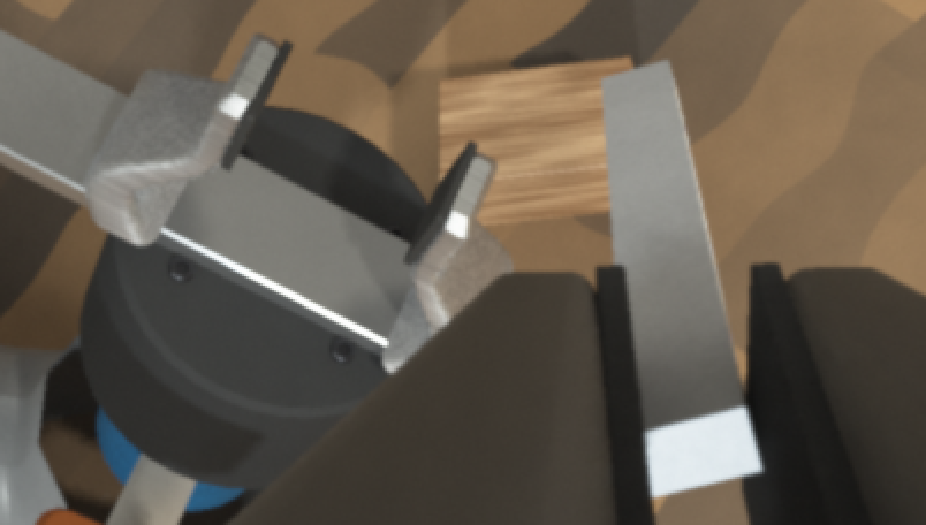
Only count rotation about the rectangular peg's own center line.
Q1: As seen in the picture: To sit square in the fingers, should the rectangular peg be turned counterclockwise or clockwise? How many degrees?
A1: Clockwise, 15°
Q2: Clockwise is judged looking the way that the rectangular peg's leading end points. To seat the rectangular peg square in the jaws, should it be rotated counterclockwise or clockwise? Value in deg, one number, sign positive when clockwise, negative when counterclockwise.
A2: +15
